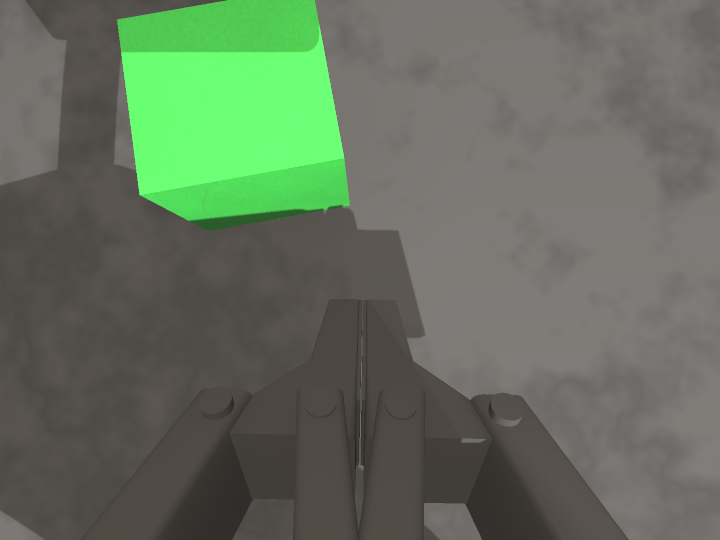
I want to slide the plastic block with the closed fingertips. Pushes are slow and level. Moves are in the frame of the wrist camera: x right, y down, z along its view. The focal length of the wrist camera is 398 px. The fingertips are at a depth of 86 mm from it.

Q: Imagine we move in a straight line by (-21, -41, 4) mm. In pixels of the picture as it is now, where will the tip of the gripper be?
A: (268, 152)

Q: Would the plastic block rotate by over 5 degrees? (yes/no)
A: no

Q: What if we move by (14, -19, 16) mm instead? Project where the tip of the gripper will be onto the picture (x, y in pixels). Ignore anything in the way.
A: (416, 250)

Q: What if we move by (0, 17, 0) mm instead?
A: (362, 416)

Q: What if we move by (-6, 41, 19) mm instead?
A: (340, 478)
